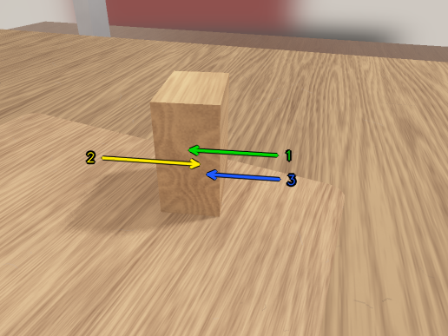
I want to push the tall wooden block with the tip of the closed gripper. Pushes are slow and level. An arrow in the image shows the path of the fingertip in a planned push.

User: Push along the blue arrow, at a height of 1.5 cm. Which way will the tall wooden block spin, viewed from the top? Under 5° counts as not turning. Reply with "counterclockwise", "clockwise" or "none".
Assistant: clockwise
